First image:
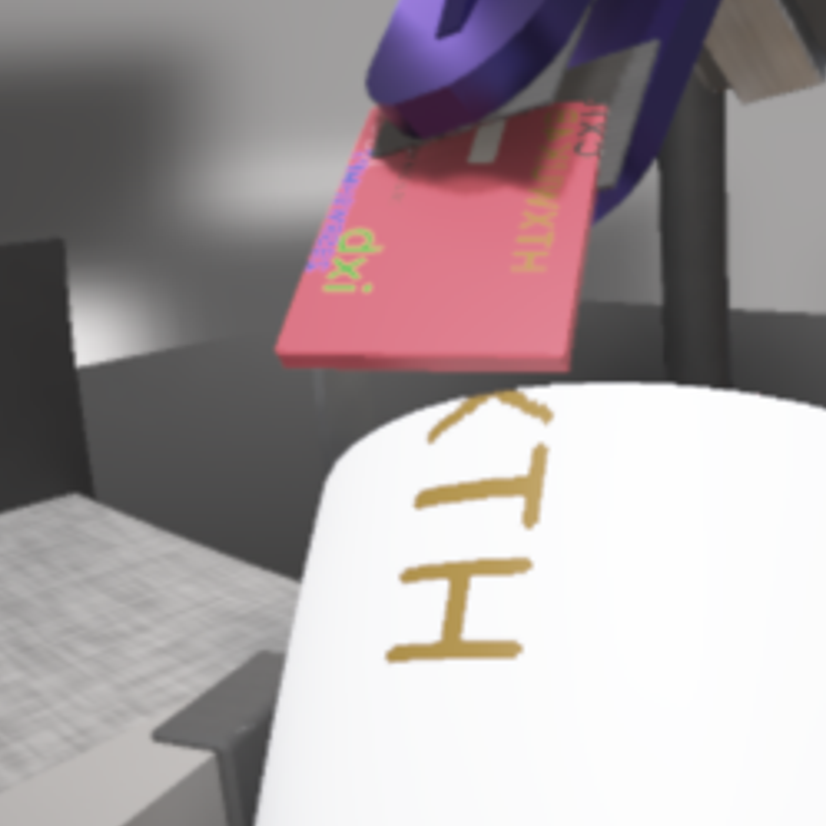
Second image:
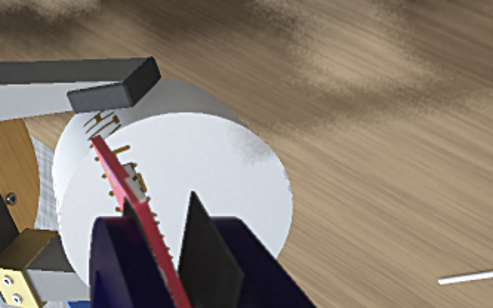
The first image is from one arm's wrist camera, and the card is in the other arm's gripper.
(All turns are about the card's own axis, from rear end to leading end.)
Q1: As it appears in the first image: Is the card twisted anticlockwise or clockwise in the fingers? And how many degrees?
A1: 24.6 deg clockwise
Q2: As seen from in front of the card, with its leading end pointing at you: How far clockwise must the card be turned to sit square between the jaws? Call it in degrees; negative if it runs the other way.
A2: -24.6
